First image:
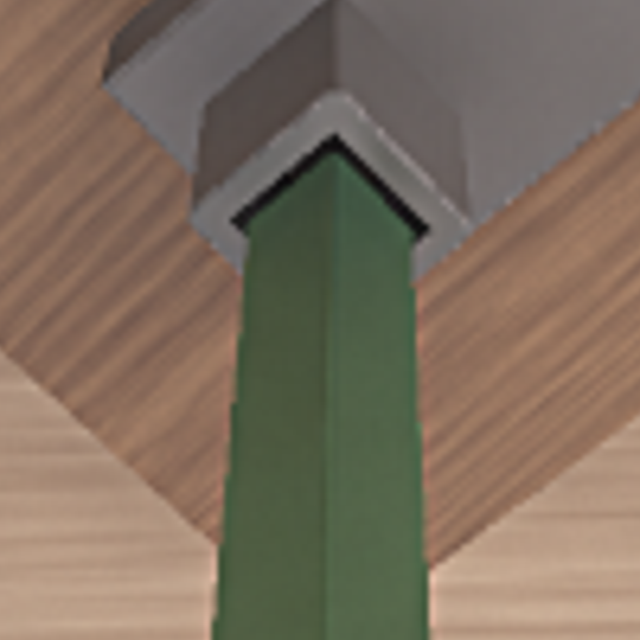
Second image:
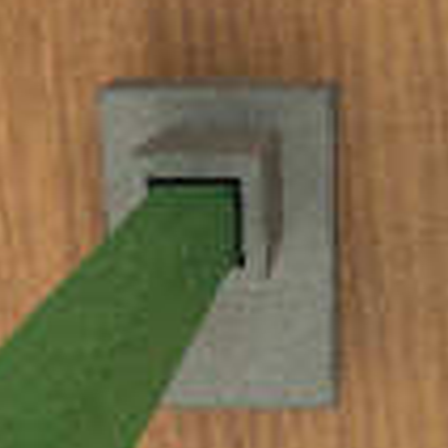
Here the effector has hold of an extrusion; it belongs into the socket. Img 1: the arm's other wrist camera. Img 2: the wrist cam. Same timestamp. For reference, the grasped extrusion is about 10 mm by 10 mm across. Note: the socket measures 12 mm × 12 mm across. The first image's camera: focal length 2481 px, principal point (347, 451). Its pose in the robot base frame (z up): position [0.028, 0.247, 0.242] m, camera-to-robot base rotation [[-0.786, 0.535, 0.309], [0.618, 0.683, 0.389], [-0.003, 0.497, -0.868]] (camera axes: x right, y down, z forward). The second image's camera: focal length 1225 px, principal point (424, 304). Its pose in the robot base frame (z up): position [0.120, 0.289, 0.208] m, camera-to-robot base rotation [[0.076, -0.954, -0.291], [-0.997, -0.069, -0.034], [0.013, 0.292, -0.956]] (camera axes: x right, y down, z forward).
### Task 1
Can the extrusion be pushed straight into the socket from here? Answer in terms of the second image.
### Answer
Yes. It's lined up and straight, so push it straight in.
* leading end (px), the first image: (329, 229)
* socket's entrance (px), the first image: (329, 225)
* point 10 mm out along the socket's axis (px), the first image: (328, 278)
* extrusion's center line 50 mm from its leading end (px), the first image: (323, 553)
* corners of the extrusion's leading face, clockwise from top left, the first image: (244, 225), (334, 150), (415, 234), (325, 306)
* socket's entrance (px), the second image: (195, 223)
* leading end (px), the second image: (194, 224)
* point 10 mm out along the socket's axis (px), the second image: (182, 242)
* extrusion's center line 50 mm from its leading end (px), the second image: (99, 355)
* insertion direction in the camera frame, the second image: [-0.01, -0.29, 0.96]
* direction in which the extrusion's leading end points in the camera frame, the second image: [-0.01, -0.29, 0.96]
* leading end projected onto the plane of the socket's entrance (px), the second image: (195, 223)
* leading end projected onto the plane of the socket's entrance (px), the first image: (329, 225)
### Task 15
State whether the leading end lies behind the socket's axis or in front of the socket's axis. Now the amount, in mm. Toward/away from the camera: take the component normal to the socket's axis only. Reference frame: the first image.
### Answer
0.0 mm
